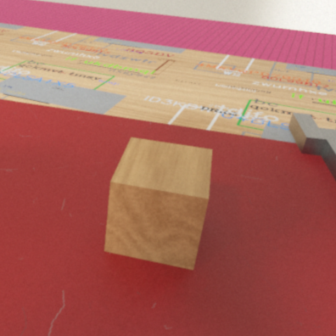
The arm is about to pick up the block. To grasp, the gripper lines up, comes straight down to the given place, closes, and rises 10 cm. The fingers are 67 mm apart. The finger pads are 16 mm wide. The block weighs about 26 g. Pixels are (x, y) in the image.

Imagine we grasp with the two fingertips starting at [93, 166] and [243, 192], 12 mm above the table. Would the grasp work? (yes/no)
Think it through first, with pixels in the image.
Way in: clear.
The fingers overlap it by 19 mm from their tips.
Width at the pads: 33 mm
Once gripped, the pads press on it head-on.
Weight: about 26 g
Center of mass: [159, 198], 20 mm horizontally from the middle of where it's gripped
The pads can hold that.
Answer: yes
